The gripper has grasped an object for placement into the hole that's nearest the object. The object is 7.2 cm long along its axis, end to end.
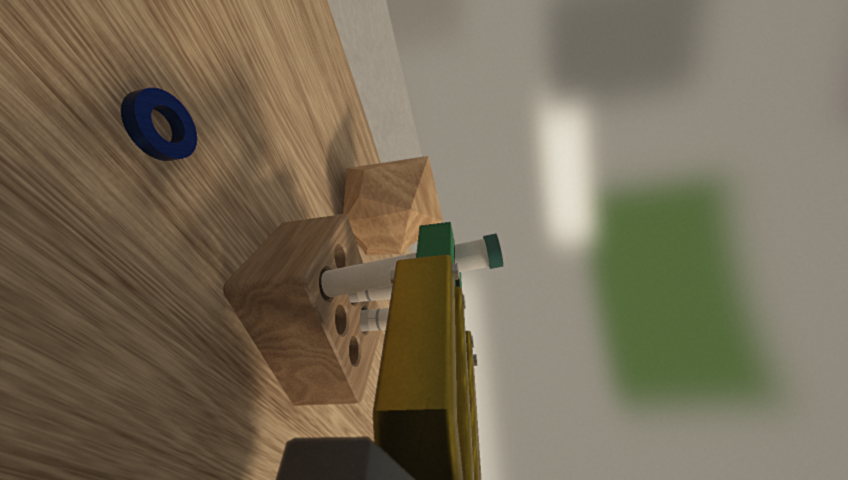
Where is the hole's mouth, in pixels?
[327, 284]
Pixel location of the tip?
[327, 284]
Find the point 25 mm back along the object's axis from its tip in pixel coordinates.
[384, 272]
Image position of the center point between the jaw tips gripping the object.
[441, 252]
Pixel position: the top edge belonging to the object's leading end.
[325, 272]
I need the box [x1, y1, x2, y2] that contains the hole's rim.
[320, 268, 334, 300]
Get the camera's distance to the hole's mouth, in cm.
15.1 cm
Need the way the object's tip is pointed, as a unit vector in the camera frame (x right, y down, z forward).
[-0.97, 0.20, 0.12]
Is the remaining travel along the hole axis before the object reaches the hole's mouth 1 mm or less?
yes
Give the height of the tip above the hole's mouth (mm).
0.6
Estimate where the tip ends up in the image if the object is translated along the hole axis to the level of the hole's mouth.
[325, 284]
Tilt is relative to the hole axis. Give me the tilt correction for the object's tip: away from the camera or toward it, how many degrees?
Away from the camera, 2°
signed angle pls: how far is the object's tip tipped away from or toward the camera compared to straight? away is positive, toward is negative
-2°
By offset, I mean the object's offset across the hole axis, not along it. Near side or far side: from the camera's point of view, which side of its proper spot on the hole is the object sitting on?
Near side
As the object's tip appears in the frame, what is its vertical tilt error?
Tip tilted down
